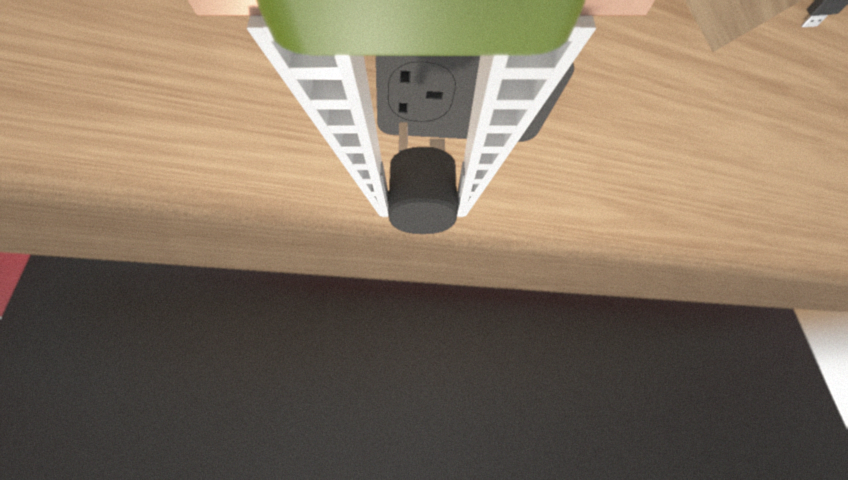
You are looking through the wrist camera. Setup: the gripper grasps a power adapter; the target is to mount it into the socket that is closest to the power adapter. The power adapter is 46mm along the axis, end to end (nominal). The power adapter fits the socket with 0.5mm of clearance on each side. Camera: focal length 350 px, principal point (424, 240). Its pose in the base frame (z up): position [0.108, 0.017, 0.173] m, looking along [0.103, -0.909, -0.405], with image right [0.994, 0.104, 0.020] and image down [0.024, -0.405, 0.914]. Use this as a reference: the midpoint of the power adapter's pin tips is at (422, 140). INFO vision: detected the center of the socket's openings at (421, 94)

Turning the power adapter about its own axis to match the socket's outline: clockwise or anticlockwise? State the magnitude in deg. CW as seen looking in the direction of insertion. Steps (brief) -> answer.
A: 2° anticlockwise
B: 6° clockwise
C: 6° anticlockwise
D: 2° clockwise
Across its leading end, its midline runs from (401, 140) to (444, 140)
Matched to the socket, that would run from (401, 138) to (444, 141)
So it's rolled about 6° anticlockwise
Final answer: B
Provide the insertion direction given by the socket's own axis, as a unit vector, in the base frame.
[0.00, 0.00, -1.00]
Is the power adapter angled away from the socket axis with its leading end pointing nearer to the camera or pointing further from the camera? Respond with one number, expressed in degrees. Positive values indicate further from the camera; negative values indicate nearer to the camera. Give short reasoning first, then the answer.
If it were straight, the power adapter would be seen about 50° from end-on
It's seen about 52° from end-on
Its rear end leans 52 - 50 = 2° further from the camera, so its leading end points nearer to the camera
Final answer: -2
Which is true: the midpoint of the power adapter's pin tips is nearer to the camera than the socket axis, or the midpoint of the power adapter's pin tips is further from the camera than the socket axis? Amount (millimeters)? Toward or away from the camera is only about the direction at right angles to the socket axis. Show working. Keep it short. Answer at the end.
Leading end at (422, 140), socket at (421, 94)
Gap along the axis ≈ 31.1 mm
Pushed straight in, it lands at (421, 96)
Its miss has a component of 1.6 px further from the camera
Scale that way ≈ 1.4 px/mm
Offset = 1.6 / 1.4 = 1.1 mm
Final answer: 1.1 mm further
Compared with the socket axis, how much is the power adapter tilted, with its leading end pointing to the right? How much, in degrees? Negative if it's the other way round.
1
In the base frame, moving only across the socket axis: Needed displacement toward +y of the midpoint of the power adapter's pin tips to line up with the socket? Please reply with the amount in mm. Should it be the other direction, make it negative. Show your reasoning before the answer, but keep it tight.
Move to the right ≈ -0.4 mm, along [0.99, 0.12, 0.00]
Move further from the camera ≈ -1.1 mm, along [0.12, -0.99, 0.00]
y: -0.4 × 0.12 + -1.1 × -0.99 = 1.0 mm
Final answer: 1.0
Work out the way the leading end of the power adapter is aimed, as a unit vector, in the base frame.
[0.02, 0.03, -1.00]
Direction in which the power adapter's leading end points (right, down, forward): [0.00, -0.93, 0.38]
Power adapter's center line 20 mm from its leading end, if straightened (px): (423, 172)
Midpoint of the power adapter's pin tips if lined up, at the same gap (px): (422, 138)
